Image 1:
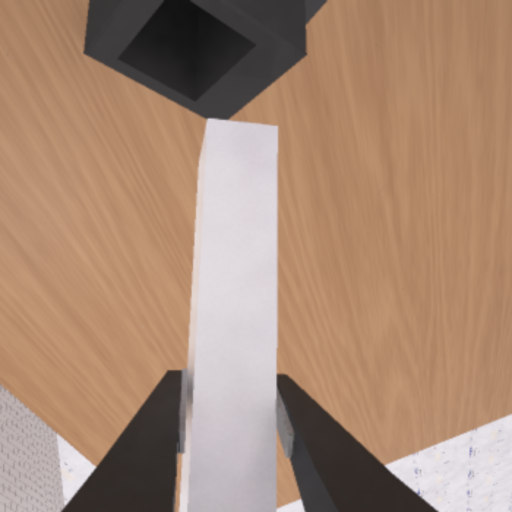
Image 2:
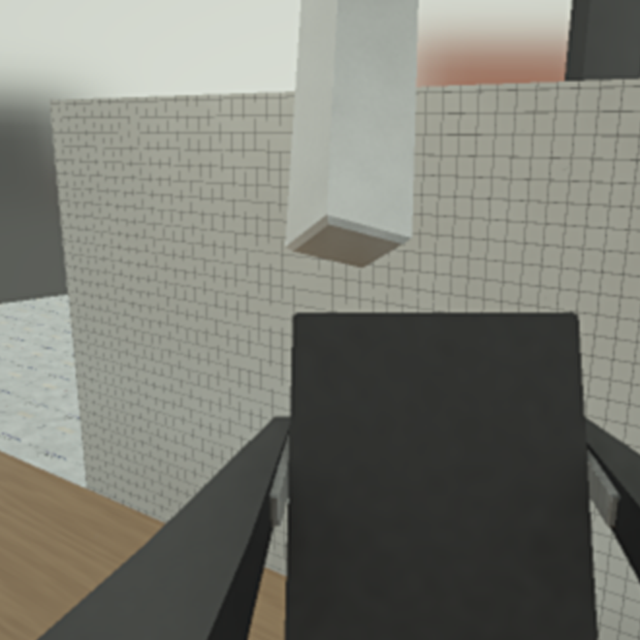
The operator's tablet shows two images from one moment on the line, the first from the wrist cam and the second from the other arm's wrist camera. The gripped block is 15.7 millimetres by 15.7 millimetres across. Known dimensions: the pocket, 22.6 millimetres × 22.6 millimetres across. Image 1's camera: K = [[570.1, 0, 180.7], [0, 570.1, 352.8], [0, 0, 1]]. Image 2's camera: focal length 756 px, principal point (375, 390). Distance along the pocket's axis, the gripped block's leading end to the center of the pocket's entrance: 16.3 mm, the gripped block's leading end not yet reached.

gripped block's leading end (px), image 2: (346, 247)
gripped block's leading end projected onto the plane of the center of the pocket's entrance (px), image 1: (236, 84)
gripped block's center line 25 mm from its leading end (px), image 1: (233, 236)
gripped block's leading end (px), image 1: (236, 142)
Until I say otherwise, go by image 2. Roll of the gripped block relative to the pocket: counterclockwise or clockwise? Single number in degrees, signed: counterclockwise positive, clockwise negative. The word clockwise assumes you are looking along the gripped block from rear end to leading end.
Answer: 30.4
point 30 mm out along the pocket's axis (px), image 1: (180, 166)
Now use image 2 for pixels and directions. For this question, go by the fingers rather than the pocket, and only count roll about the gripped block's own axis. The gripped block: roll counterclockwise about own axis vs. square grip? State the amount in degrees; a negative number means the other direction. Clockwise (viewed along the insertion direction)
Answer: -5.3
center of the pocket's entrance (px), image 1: (185, 52)
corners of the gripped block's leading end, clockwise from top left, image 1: (211, 118), (272, 125), (258, 163), (203, 157)
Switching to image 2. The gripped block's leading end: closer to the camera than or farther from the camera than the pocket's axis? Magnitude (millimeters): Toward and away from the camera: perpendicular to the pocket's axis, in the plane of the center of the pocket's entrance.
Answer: 0.0 mm
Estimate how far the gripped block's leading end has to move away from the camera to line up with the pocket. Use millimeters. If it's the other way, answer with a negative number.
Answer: 0.0
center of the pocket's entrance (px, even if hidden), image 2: (442, 341)
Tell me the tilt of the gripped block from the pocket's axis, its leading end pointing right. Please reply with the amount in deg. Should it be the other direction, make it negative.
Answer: -2.1
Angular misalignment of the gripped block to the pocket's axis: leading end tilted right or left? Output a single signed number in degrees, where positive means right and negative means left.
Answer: -2.1
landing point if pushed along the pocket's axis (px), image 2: (346, 341)
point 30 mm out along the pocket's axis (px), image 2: (439, 171)
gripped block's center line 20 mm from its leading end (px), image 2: (351, 138)
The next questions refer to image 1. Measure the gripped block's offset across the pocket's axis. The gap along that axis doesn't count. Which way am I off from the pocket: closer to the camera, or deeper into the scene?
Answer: Deeper into the scene.
